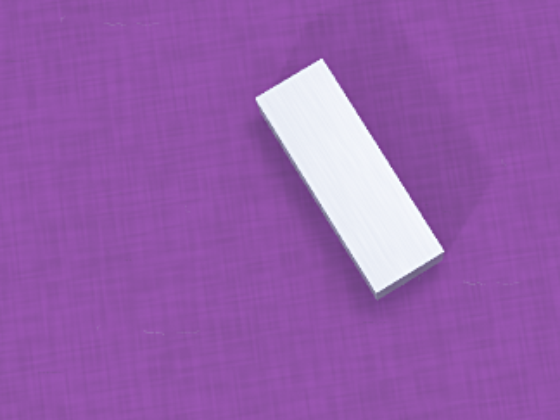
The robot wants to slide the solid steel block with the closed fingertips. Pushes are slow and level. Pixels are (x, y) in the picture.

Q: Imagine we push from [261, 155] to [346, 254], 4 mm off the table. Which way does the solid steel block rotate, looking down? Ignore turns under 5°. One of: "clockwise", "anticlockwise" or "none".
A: none
